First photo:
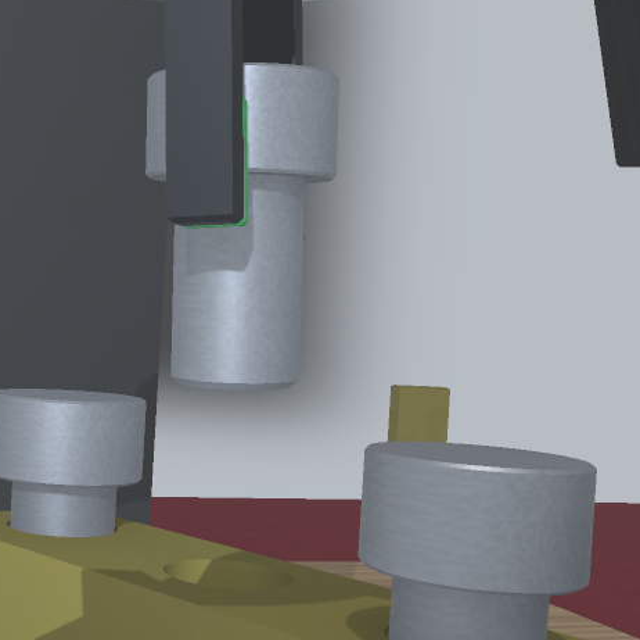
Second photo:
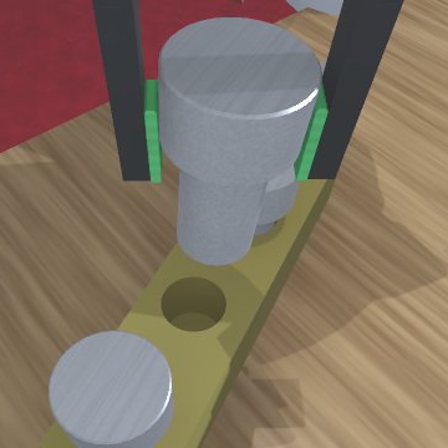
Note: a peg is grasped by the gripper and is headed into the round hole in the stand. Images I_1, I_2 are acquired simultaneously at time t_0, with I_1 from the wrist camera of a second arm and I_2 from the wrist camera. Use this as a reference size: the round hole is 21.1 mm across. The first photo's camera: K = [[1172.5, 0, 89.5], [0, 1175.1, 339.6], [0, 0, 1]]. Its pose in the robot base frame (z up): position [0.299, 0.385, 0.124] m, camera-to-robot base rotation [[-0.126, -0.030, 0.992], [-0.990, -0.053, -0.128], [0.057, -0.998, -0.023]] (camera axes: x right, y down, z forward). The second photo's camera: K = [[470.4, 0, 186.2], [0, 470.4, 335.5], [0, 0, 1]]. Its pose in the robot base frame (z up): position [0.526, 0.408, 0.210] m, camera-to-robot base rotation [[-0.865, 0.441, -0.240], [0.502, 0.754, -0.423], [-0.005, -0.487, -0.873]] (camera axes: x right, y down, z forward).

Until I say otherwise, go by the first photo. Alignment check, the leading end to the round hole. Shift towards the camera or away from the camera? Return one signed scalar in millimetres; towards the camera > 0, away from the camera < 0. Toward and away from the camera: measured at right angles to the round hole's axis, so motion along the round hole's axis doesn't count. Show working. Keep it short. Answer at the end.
The first photo: leading end at [234, 384], round hole at [228, 573]
The second photo: leading end at [214, 237], round hole at [193, 303]
Let g be the gap along the axis, d the offset away from the first photo's camera, and s the offset to the right in the first photo
s ≈ -0.8 mm
In the first photo it looks 29.1 mm out along the axis: 0.98 g + 0.21 d = 29.1
In the second photo it looks 5.2 mm across the axis (right is positive): -0.96 d - 0.29 s = 5.2
Solving: g = 30.8 mm, d = -5.2 mm
Answer: -5.2
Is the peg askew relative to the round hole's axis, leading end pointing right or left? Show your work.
Leading end at [234, 384]
20 mm back along its center line: [237, 256]
If it were straight, that would be at [241, 256]
The difference has a component of 4.1 px left
At about 6.45 px/mm, that's 4.1 / 6.45 = 0.6 mm
Its upper end leans asin(0.6 / 20) = 2° that way, so its leading end points right
Answer: right
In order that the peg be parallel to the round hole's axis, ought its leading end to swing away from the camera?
no
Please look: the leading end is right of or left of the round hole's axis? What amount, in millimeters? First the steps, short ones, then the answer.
Leading end at [234, 384], round hole at [228, 573]
Gap along the axis ≈ 30.9 mm
Pushed straight in, it lands at [222, 580]
Its miss has a component of 5.2 px left
Scale that way ≈ 6.32 px/mm
Offset = 5.2 / 6.32 = 0.8 mm
Answer: 0.8 mm left
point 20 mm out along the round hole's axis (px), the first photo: [235, 450]
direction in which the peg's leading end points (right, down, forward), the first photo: [-0.02, 1.00, 0.07]
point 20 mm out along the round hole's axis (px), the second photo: [194, 264]
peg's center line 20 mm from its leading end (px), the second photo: [223, 180]
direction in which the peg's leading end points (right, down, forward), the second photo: [-0.05, 0.47, 0.88]
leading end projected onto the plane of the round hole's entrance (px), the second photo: [209, 301]
